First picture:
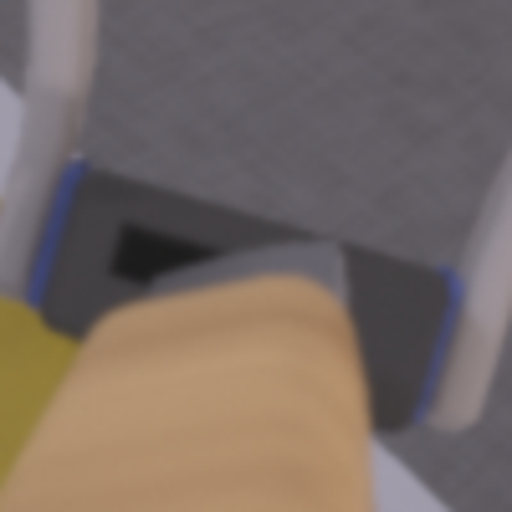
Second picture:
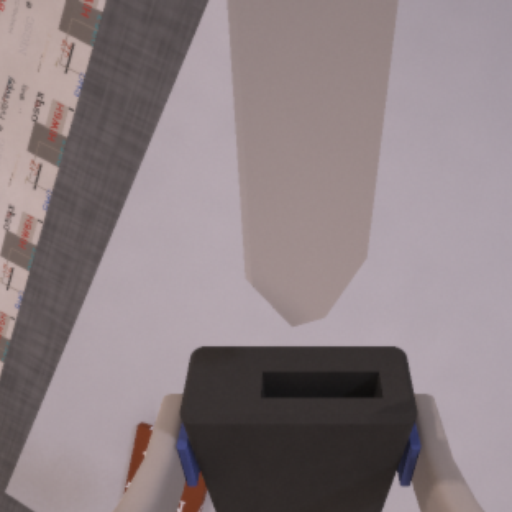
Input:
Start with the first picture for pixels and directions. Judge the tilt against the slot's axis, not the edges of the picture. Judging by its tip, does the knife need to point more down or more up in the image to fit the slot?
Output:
down
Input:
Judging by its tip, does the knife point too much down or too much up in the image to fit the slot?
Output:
up
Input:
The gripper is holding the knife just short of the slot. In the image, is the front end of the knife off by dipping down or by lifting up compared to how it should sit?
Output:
up
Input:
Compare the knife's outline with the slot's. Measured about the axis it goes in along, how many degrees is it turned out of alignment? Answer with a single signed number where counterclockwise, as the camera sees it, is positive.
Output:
+29 degrees
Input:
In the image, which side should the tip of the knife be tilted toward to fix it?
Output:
Left
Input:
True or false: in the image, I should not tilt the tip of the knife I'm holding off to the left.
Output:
False
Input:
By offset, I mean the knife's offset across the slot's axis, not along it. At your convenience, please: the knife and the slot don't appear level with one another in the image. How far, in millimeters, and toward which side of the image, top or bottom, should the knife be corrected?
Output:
Toward the bottom, 1.5 mm
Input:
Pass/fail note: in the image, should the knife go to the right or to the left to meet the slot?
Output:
To the left
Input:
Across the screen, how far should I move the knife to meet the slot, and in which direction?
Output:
3.4 mm to the left
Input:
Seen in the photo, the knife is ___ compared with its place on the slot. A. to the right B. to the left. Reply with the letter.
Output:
A
